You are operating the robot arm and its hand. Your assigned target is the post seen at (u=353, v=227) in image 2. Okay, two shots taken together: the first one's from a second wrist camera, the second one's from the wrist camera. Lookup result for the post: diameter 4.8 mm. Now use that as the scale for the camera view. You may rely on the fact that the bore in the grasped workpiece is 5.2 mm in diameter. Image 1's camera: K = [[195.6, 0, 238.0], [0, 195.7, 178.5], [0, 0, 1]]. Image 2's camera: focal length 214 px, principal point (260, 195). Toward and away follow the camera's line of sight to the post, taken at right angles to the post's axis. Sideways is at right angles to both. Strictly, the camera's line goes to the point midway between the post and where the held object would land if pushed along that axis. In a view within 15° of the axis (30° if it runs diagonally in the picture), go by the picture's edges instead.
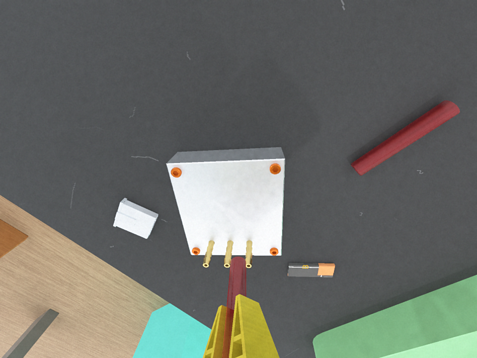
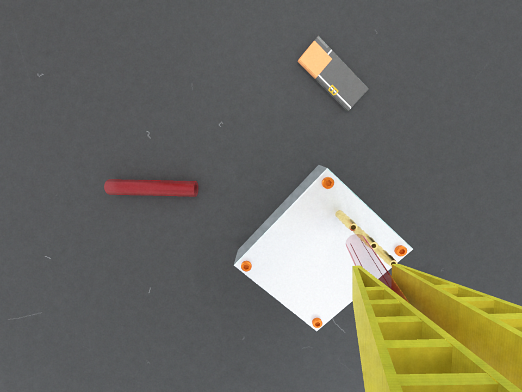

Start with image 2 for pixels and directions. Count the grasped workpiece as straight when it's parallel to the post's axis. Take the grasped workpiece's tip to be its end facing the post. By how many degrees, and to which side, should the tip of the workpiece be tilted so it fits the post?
7° to the left
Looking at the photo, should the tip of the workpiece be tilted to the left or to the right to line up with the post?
To the left.
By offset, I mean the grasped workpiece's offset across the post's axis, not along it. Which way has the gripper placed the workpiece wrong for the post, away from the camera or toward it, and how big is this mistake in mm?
Away from the camera, 6 mm.
